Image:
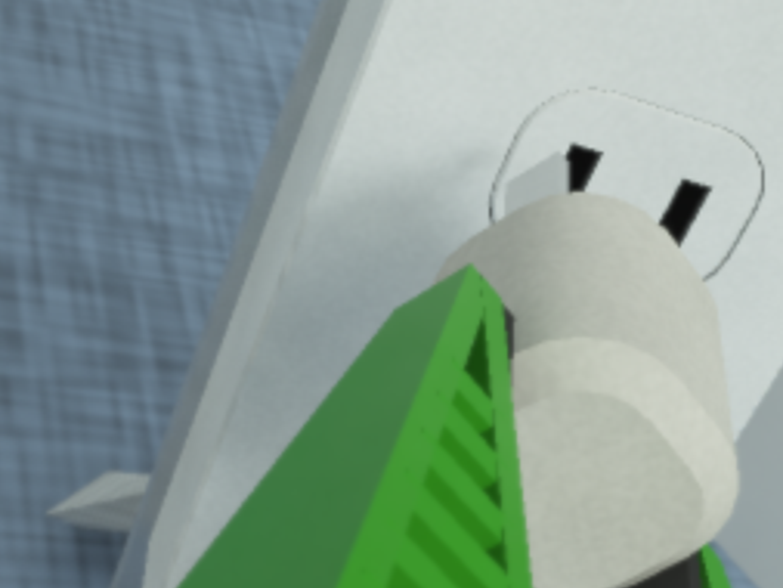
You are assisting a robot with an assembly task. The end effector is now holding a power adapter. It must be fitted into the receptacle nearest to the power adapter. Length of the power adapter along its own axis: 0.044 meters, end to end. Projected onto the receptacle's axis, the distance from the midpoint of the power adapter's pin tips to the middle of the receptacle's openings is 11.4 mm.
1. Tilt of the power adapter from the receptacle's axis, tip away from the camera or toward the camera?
away
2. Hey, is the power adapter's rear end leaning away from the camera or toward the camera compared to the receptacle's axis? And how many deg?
toward, 6°
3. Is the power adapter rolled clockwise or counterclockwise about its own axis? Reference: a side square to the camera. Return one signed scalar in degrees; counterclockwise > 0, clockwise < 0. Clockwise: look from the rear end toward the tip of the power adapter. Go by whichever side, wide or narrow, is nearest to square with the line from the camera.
34
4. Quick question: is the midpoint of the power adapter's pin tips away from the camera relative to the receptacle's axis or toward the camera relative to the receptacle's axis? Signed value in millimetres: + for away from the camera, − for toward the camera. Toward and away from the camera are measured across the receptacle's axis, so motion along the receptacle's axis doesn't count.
-6.5
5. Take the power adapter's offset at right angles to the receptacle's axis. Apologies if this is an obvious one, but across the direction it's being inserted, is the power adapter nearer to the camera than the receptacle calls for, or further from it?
nearer
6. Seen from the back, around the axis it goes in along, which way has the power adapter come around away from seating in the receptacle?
Clockwise
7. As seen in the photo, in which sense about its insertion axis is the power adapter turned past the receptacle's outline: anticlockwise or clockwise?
clockwise
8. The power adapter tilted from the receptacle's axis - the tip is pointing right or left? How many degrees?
right, 4°
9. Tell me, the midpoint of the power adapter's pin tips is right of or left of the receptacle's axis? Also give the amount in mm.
left, 5.7 mm
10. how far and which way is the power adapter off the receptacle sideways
5.7 mm left
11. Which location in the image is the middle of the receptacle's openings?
(626, 196)
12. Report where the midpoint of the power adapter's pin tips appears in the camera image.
(573, 217)
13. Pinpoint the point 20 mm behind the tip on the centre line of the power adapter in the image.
(574, 328)
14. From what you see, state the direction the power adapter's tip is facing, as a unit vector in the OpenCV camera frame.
[0.00, -0.60, 0.80]
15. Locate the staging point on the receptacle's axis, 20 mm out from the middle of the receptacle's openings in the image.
(648, 312)
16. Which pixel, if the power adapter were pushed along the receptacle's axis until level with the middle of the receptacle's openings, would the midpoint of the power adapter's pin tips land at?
(564, 154)
